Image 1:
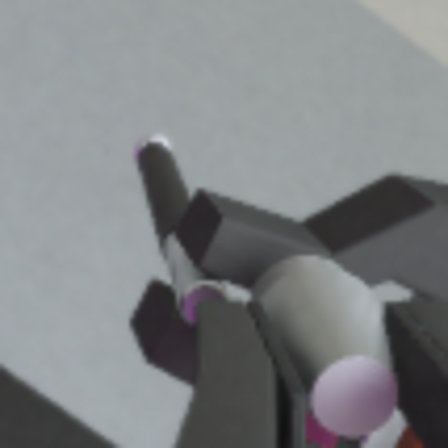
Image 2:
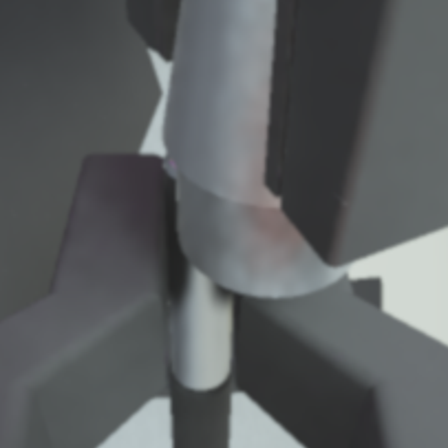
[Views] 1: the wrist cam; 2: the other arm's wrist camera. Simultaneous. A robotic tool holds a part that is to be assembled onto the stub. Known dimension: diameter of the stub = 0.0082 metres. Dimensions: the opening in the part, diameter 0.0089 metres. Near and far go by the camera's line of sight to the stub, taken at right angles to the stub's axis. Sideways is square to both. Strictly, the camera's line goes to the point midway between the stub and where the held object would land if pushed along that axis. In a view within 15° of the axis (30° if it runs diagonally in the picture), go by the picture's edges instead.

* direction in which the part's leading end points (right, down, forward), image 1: [0.00, -0.31, 0.95]
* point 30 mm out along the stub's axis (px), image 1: (226, 366)
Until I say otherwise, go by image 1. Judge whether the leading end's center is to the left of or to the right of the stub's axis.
right
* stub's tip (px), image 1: (205, 305)
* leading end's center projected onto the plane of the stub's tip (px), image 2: (268, 244)
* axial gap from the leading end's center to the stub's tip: 2 mm
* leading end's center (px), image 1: (302, 308)
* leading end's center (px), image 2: (269, 230)
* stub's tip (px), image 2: (200, 156)
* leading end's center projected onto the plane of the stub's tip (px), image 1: (300, 305)
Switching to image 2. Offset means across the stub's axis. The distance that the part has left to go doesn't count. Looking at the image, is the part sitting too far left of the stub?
No
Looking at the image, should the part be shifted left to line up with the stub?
Yes
